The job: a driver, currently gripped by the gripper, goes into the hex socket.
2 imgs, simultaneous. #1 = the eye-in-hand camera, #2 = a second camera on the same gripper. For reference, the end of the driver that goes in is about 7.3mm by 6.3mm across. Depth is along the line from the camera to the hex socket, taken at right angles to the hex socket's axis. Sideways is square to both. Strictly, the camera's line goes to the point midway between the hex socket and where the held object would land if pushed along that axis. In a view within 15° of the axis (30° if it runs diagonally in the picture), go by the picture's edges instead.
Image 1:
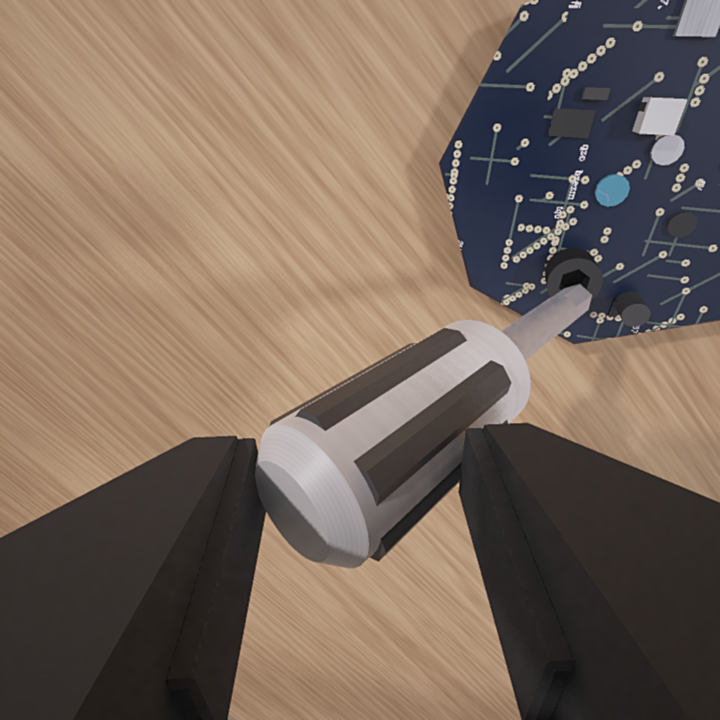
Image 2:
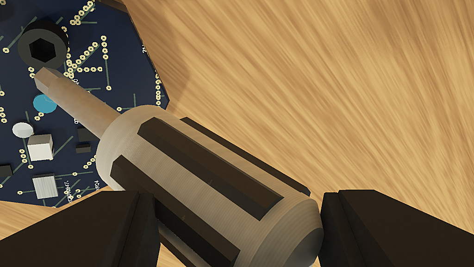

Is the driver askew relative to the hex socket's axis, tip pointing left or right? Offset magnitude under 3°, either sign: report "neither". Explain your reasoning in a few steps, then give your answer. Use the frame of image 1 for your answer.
Tip at (576, 298)
50 mm back along its center line: (461, 383)
If it were straight, that would be at (624, 433)
The difference has a component of 137.0 px left
At about 6.8 px/mm, that's 137.0 / 6.8 = 20.1 mm
Its tail end leans asin(20.1 / 50) = 24° that way, so its tip points right
=> Right
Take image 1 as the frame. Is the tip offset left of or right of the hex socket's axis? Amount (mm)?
0.6 mm left
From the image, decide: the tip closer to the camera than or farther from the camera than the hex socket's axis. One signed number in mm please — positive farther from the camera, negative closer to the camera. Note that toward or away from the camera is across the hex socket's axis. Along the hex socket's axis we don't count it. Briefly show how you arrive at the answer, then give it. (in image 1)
Image 1: tip at (576, 298), hex socket at (574, 283)
Image 2: tip at (46, 78), hex socket at (42, 50)
Let g be the gap along the axis, d the offset away from image 1's camera, and s the offset to the right in image 1
s ≈ -0.6 mm
In image 1 it looks 3.6 mm out along the axis: 0.38 g + 0.92 d + 0.01 s = 3.6
In image 2 it looks 7.0 mm out along the axis: 0.35 g - 0.51 d + 0.78 s = 7.0
Solving: g = 16.9 mm, d = -3.1 mm
=> -3.1
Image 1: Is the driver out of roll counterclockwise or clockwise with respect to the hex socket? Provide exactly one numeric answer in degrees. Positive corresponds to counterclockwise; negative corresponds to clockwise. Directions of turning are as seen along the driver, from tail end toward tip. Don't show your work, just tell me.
+4
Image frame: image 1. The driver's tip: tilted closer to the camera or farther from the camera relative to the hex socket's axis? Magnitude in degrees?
15° farther
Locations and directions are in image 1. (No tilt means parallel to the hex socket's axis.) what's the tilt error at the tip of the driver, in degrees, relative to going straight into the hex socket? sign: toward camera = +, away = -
-15°
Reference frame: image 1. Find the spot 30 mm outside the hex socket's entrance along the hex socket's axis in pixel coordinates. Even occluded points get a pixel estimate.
(592, 333)
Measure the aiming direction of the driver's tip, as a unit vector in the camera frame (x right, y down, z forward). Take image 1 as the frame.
[0.69, -0.37, 0.62]
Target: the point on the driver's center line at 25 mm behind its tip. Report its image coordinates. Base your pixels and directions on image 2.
(90, 111)
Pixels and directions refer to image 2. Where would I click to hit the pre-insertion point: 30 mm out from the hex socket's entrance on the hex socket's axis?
(29, 91)
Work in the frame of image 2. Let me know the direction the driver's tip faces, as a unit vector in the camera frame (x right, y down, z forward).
[-0.73, -0.41, 0.56]
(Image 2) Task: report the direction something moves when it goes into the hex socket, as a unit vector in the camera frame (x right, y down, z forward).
[-0.32, -0.52, 0.79]
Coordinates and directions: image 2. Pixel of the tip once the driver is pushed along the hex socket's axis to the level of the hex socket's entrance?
(51, 57)
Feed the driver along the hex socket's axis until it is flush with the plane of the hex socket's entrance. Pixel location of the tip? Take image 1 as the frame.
(568, 274)
